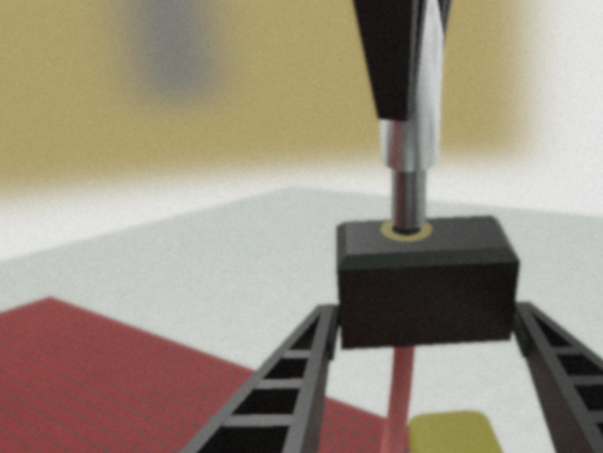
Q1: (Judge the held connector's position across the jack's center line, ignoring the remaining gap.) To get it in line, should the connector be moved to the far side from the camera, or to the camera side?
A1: To the far side from the camera, 19 mm.
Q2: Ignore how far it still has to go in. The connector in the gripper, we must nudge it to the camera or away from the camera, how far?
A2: Away from the camera, 19 mm.
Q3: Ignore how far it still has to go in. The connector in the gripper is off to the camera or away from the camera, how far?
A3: To the camera, 19 mm.
